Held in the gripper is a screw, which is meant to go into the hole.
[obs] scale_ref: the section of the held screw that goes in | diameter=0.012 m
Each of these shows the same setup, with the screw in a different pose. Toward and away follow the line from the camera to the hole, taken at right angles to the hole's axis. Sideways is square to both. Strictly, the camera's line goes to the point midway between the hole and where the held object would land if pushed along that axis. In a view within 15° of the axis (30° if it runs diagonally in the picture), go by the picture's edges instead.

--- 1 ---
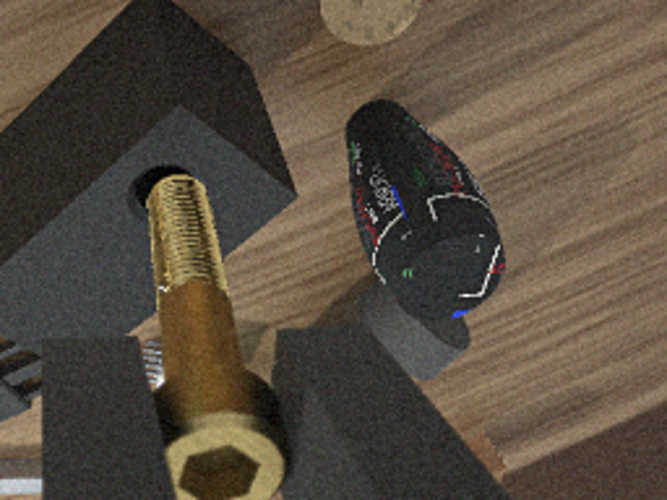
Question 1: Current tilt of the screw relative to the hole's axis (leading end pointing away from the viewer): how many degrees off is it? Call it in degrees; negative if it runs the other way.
+12
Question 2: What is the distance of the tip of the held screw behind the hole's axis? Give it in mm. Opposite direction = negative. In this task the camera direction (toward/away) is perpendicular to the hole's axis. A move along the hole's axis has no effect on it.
-9
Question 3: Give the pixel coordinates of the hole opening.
[166, 195]
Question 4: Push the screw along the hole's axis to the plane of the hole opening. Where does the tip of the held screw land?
[169, 158]

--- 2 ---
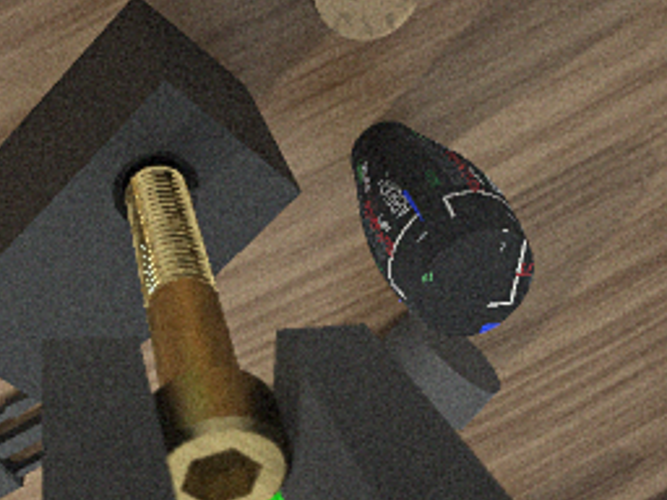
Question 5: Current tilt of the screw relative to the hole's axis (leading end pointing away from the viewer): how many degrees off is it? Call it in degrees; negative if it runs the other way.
0
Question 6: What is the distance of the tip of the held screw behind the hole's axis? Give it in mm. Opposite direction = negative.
0
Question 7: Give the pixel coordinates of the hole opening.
[156, 191]
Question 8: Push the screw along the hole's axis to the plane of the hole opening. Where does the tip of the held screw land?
[156, 191]

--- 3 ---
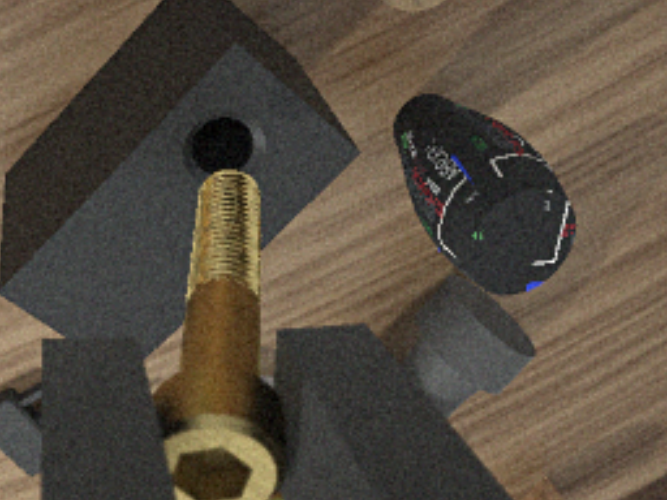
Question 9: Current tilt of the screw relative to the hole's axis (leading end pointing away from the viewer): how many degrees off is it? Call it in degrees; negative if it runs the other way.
+5
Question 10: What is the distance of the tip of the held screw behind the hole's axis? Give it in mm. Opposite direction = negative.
+4
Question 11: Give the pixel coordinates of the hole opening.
[224, 151]
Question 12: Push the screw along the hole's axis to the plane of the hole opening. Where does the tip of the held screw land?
[220, 172]

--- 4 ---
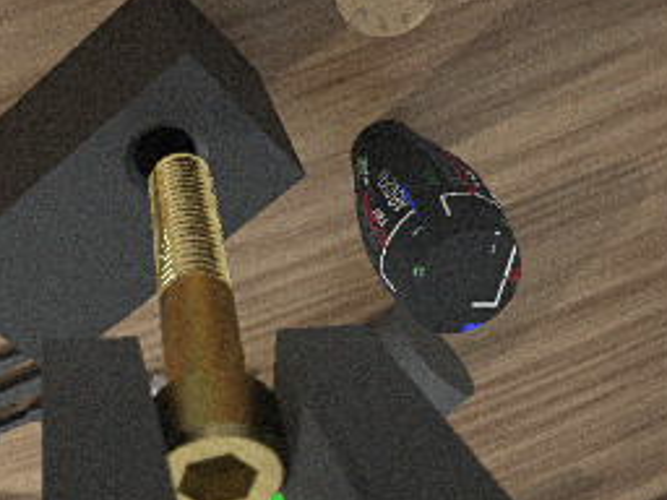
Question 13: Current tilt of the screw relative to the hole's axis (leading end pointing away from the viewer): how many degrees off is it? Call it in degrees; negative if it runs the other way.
-1
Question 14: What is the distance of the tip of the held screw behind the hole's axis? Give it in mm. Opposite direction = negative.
+1
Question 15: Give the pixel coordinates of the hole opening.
[166, 160]
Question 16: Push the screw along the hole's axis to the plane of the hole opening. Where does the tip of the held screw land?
[176, 161]

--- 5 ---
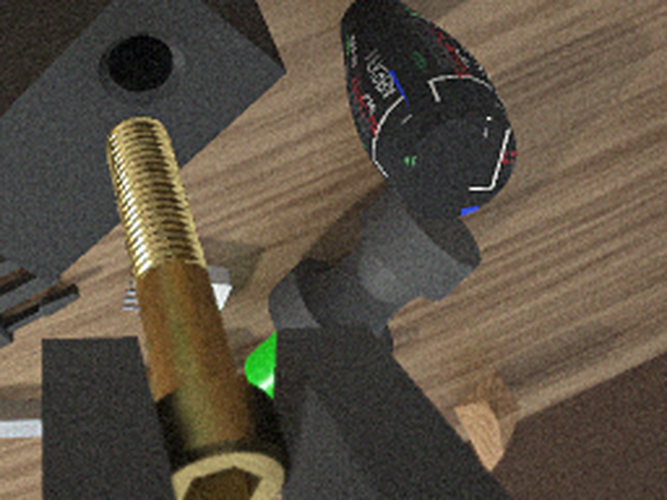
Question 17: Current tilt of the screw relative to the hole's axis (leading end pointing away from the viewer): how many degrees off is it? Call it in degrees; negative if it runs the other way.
-1
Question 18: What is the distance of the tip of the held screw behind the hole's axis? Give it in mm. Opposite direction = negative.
+7
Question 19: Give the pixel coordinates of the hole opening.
[141, 69]
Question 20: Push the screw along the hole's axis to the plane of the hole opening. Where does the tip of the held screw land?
[130, 101]

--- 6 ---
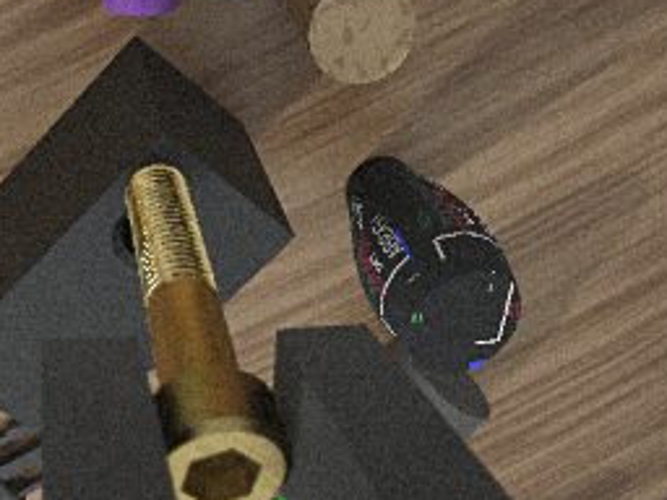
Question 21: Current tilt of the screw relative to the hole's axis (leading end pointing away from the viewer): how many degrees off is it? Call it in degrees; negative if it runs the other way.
0
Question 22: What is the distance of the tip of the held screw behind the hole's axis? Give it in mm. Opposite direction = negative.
-11
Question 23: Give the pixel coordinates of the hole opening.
[154, 237]
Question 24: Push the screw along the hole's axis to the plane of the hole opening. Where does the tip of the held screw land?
[156, 188]

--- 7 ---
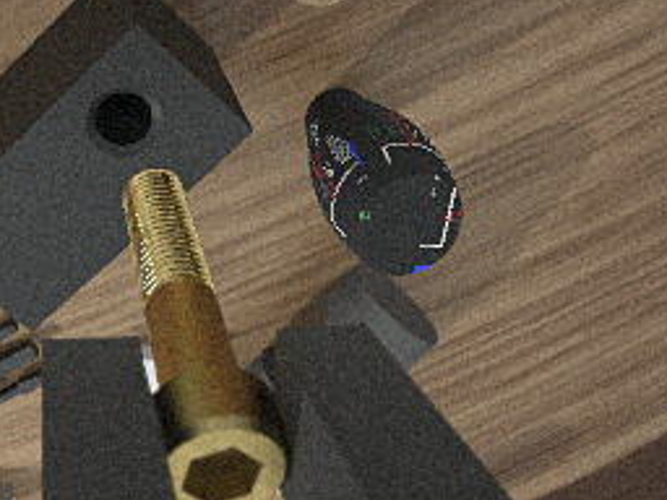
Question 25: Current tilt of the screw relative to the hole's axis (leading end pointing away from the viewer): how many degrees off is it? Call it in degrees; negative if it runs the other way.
0
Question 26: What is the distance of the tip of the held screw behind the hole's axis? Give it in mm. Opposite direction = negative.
+3
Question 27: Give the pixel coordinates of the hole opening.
[124, 122]
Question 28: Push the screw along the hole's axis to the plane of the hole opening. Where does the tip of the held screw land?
[139, 132]

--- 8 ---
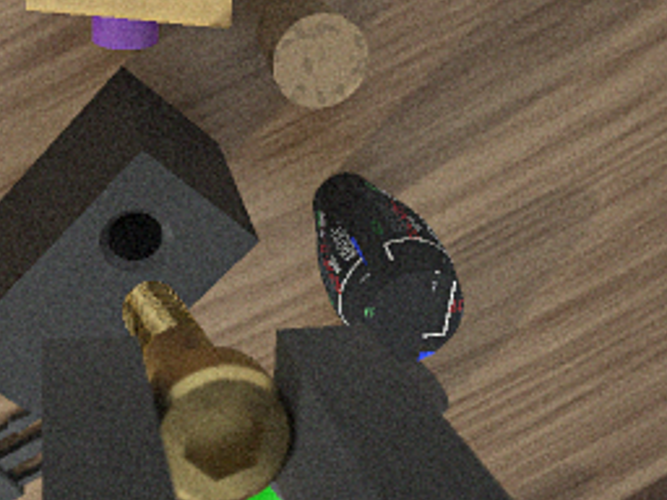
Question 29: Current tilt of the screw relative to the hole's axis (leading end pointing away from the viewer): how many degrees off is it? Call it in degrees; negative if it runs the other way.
+21
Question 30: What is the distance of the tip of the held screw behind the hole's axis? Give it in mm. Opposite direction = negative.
-2
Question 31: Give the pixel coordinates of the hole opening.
[136, 240]
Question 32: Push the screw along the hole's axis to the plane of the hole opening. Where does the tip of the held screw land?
[137, 233]
